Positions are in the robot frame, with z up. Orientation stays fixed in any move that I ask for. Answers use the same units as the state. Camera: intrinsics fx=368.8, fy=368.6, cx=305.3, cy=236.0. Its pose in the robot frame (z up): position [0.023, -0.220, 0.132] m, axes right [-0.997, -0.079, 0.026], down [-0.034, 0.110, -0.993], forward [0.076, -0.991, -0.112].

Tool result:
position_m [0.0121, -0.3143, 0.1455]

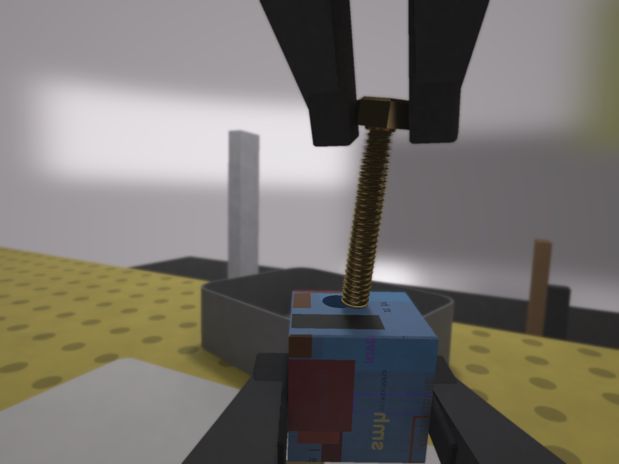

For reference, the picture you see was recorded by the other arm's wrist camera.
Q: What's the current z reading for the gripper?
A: 0.1455
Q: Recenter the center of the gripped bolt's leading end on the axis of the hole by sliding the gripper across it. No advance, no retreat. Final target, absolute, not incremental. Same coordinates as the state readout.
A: [0.0166, -0.3157, 0.1457]
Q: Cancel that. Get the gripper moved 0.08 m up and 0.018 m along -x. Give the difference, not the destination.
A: [-0.0180, 0.0000, 0.0800]
